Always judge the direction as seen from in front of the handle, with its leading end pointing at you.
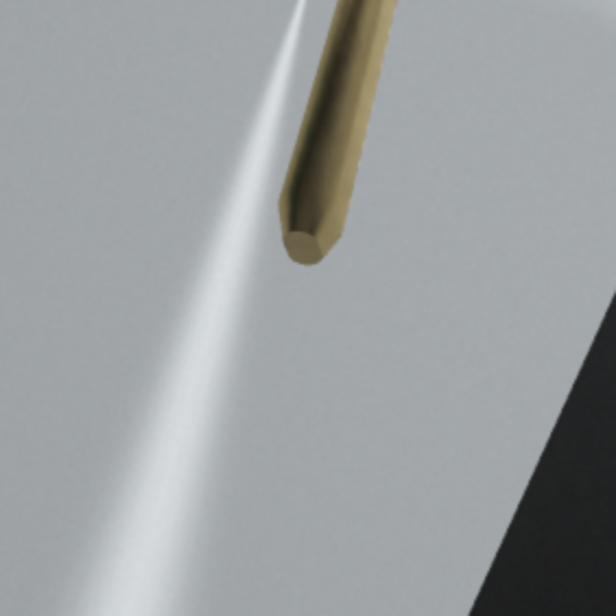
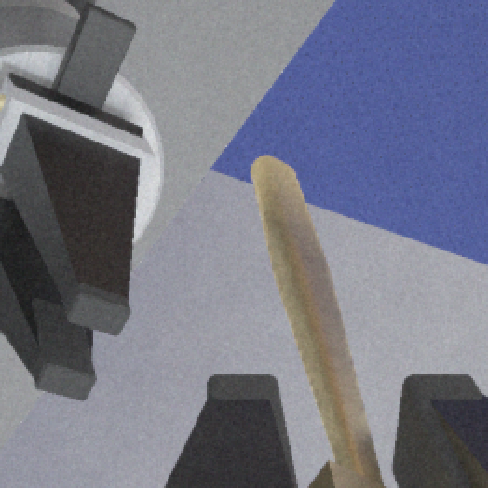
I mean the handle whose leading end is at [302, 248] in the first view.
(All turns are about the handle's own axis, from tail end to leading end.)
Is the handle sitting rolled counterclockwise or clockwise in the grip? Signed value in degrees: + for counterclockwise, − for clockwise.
28.3

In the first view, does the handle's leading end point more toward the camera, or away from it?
Toward

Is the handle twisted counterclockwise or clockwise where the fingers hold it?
Counterclockwise
